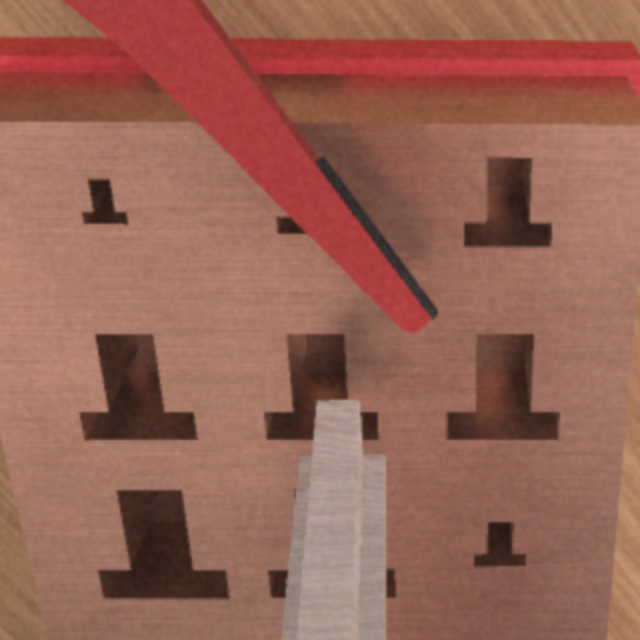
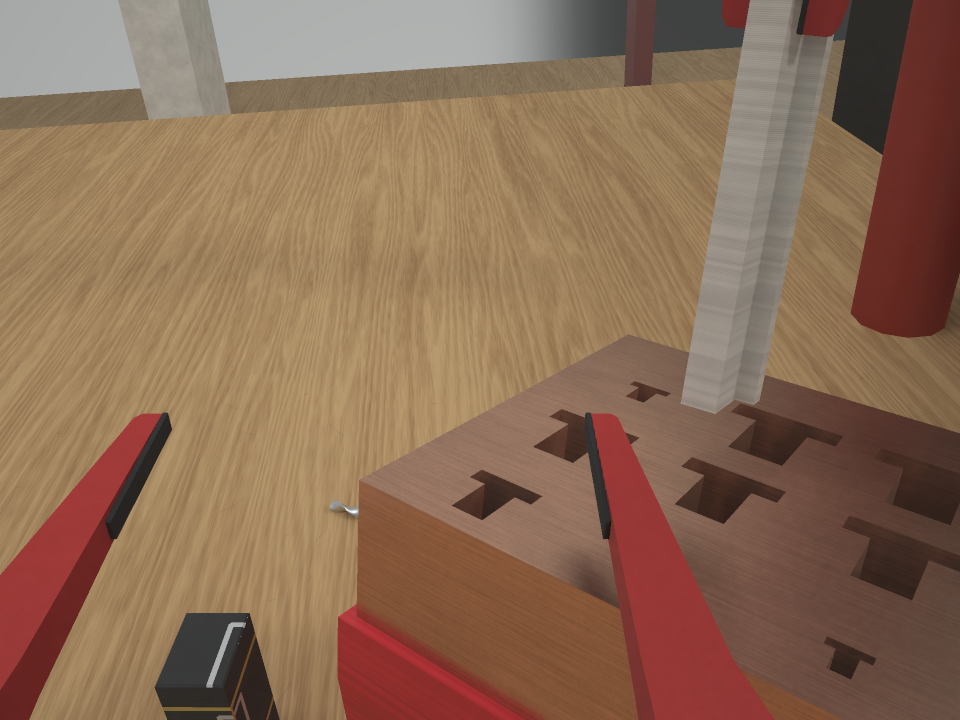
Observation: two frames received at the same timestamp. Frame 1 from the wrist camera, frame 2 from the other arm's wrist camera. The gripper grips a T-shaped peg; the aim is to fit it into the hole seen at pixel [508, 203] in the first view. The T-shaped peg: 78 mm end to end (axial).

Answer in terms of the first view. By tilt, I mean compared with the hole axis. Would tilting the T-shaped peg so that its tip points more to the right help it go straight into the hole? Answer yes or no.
yes

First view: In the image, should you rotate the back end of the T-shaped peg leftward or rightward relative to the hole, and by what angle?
Leftward, 1.9°

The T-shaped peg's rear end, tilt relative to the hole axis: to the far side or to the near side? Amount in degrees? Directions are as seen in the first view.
far side, 3.7°

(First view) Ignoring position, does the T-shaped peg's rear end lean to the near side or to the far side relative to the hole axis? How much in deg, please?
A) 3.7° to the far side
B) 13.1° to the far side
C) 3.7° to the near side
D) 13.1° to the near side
A

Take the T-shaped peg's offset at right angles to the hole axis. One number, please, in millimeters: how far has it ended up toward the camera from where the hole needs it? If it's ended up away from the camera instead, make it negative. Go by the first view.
-34.2 mm

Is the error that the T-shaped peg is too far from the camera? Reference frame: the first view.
Yes
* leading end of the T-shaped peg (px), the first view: (341, 438)
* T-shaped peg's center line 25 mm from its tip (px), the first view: (336, 524)
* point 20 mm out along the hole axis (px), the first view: (514, 244)
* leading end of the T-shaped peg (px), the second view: (711, 399)
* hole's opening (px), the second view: (489, 497)
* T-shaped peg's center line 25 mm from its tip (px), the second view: (734, 274)
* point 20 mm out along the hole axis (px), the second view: (497, 403)
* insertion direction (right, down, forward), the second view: [-0.07, 0.92, 0.38]
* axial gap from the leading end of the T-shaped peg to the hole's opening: 19.3 mm
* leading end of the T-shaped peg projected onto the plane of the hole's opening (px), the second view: (695, 483)
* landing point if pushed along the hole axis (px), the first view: (347, 388)
